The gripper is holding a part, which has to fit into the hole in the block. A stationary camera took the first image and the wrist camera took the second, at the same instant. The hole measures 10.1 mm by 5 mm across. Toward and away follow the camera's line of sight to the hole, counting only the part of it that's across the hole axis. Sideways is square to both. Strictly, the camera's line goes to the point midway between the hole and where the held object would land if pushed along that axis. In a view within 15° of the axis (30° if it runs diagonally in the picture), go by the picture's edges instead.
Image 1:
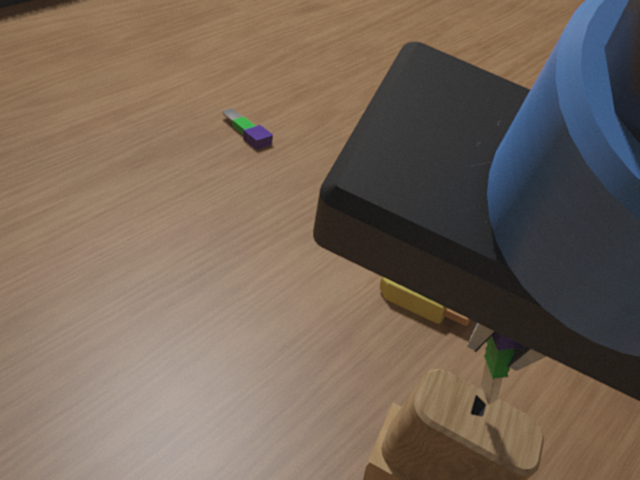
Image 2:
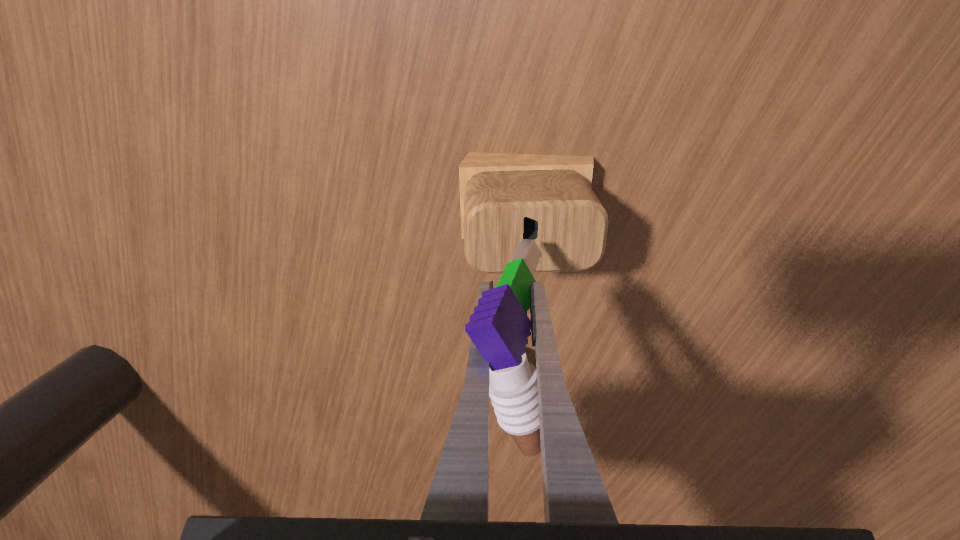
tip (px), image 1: (489,393)
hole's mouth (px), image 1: (478,407)
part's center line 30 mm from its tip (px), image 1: (501,338)
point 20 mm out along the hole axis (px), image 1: (503,377)
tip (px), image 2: (532,248)
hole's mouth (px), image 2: (530,230)
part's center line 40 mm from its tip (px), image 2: (501,324)
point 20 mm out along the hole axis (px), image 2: (538,256)
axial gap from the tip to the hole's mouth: 1.08 cm
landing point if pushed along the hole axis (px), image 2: (528,234)
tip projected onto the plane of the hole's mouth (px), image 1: (476,409)
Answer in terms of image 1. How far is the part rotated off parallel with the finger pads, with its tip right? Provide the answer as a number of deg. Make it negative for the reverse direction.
15
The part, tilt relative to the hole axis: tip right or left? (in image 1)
right
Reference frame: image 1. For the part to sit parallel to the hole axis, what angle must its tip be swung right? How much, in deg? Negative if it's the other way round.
-16
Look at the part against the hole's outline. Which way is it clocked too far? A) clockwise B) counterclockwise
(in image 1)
B
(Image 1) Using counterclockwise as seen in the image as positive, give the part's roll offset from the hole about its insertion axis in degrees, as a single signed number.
29
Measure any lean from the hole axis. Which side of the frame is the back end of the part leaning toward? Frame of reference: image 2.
Left
